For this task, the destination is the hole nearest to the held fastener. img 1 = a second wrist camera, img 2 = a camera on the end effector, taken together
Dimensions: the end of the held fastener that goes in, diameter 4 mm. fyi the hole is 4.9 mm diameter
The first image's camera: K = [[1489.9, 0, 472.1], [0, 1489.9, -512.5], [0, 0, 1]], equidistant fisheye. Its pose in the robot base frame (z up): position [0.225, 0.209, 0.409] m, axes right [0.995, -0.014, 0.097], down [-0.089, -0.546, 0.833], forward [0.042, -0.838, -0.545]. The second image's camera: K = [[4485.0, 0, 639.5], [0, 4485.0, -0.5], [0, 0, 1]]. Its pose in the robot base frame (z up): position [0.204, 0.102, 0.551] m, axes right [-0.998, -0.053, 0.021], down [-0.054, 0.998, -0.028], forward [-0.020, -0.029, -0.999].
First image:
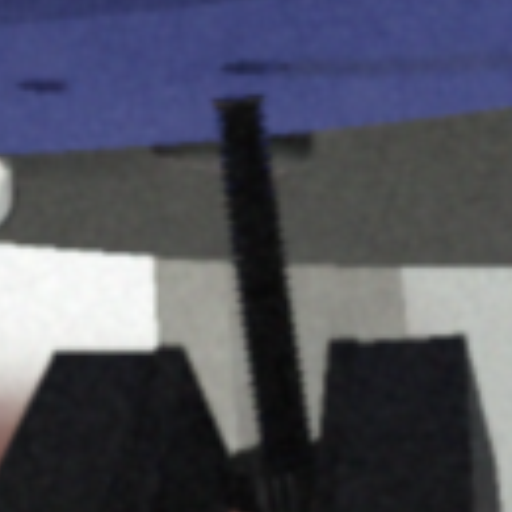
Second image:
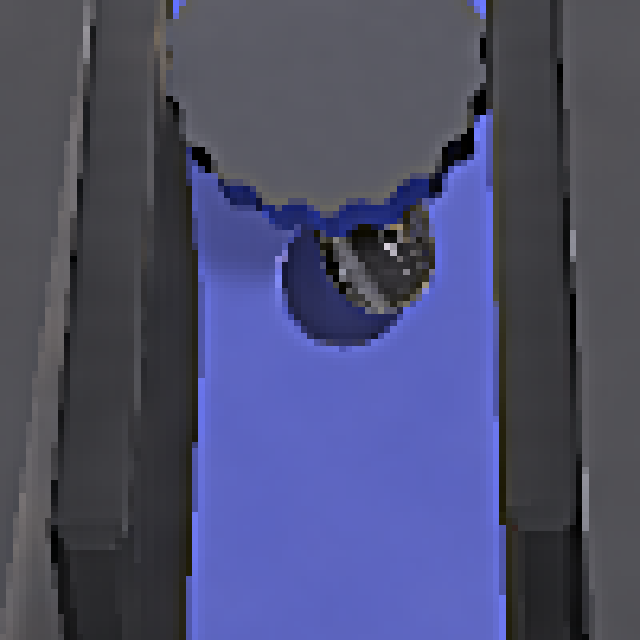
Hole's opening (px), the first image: (255, 67)
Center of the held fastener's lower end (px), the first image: (237, 97)
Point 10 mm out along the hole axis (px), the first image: (263, 210)
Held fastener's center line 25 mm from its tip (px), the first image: (286, 441)
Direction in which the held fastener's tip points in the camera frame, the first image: [-0.13, -0.93, 0.33]
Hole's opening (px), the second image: (343, 279)
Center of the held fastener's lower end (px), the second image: (382, 260)
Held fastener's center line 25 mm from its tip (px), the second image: (335, 91)
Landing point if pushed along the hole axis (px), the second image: (383, 258)
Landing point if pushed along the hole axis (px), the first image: (236, 71)
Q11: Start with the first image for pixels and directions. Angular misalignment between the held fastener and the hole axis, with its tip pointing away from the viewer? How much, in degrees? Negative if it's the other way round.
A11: -13
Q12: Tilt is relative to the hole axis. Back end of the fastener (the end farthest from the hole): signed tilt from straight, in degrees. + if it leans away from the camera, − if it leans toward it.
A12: 13°
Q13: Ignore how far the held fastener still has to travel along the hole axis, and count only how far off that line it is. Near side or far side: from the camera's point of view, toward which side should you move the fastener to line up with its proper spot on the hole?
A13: Near side
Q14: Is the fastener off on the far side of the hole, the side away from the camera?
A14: Yes
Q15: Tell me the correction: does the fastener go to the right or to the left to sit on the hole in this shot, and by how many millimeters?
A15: To the right, 1.3 millimeters
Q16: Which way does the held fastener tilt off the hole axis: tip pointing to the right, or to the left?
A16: Left
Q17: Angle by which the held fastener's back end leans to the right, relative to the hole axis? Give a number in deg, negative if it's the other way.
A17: 4
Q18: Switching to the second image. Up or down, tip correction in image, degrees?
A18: Up 14°
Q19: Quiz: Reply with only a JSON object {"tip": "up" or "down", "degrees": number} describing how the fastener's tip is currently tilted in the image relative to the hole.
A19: {"tip": "down", "degrees": 14}
